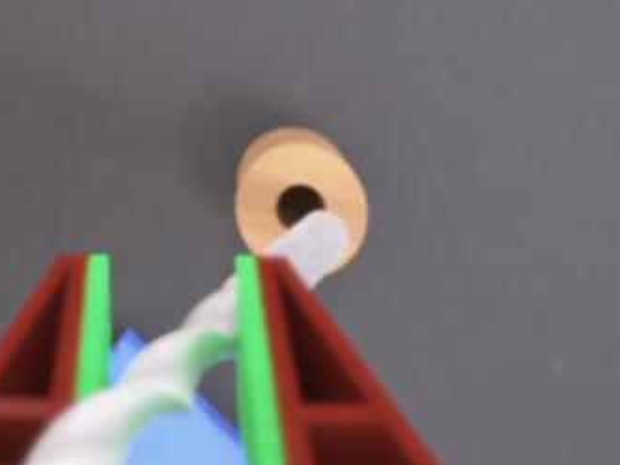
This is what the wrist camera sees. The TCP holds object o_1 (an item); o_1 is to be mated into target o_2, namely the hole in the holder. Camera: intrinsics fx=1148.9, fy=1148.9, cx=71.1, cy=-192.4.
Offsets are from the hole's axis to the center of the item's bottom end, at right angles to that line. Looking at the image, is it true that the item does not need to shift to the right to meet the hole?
Yes
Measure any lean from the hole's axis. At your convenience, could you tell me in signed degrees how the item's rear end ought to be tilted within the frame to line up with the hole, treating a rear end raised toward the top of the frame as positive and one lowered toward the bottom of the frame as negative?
+1.6°
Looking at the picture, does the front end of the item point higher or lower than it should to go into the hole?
higher
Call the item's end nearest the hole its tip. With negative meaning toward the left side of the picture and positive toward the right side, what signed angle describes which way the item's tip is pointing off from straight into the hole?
+16.1°
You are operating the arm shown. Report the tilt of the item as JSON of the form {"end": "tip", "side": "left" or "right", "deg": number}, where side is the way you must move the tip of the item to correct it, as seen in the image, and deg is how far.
{"end": "tip", "side": "left", "deg": 16.1}
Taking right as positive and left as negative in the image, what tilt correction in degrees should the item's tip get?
-16.1°
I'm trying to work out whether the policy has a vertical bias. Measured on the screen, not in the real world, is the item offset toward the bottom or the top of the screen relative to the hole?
Bottom
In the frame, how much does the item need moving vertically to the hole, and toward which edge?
2.7 mm, toward the top edge
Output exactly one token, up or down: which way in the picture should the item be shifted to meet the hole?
up
